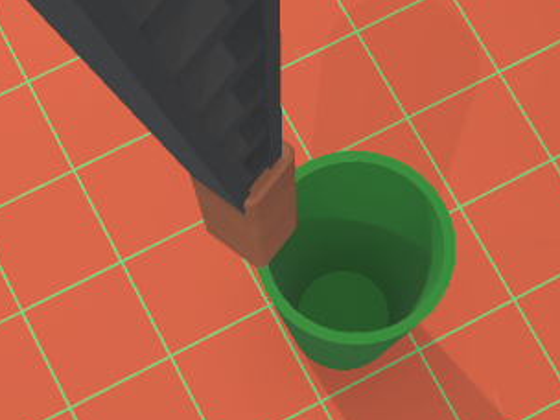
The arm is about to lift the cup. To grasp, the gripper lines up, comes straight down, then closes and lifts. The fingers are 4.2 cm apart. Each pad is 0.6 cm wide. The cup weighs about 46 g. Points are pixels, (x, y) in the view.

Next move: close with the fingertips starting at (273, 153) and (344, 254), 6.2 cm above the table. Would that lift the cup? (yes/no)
yes
